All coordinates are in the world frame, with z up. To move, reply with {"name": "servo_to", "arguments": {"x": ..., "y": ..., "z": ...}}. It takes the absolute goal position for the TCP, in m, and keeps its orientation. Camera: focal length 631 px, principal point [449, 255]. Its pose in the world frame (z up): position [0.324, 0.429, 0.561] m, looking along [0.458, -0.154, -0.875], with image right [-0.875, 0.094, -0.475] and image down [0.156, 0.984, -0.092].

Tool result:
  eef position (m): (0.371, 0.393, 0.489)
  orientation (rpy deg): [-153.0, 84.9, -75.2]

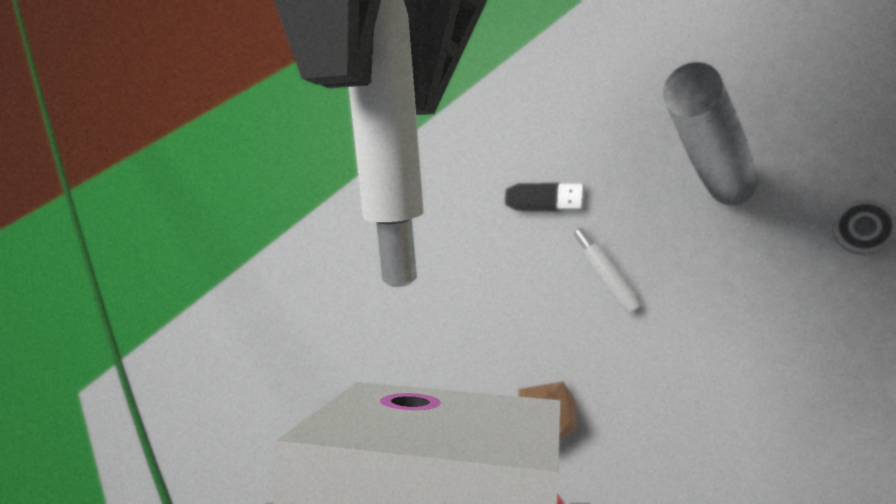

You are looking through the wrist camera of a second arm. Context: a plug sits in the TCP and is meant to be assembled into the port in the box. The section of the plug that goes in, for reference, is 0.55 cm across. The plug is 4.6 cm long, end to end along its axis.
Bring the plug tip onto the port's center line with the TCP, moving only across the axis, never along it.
{"name": "servo_to", "arguments": {"x": 0.367, "y": 0.394, "z": 0.491}}
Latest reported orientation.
[-153.0, 84.9, -75.2]
